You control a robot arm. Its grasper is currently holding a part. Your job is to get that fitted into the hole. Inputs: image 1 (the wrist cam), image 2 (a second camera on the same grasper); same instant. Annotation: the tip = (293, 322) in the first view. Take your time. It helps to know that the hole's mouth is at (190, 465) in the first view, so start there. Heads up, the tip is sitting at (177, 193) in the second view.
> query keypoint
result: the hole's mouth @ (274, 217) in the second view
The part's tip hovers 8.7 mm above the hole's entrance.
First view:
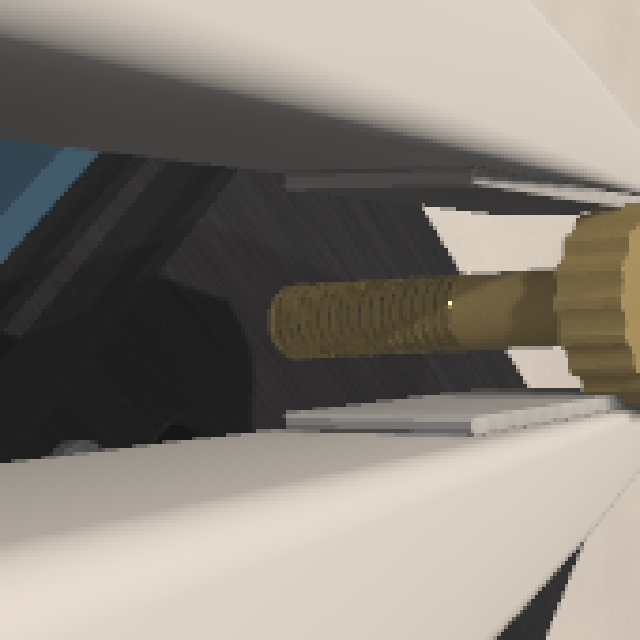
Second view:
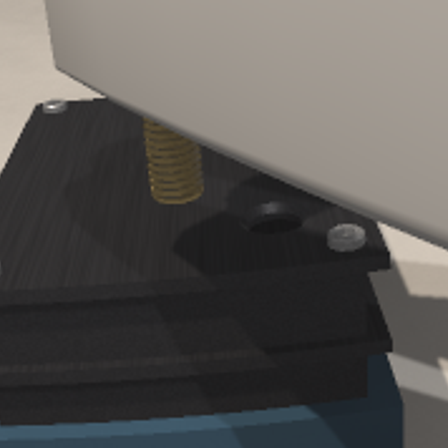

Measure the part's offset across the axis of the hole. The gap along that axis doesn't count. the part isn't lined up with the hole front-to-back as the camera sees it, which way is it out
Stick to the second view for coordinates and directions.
forward, toward the camera
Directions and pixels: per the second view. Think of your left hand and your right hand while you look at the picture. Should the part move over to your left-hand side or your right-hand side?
It should move over to the right-hand side.
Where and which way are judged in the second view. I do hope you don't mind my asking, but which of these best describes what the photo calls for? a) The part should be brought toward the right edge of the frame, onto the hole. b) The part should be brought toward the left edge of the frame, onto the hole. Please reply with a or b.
a
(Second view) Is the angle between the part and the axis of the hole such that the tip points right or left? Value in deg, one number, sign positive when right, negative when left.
-0.5
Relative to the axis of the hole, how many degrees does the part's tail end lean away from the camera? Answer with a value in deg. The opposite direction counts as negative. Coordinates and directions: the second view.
-2.1
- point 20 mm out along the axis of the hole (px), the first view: (353, 466)
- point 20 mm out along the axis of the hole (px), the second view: (264, 97)
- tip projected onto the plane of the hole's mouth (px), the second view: (184, 245)
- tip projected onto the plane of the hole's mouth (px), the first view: (226, 324)
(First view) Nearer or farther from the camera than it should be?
farther
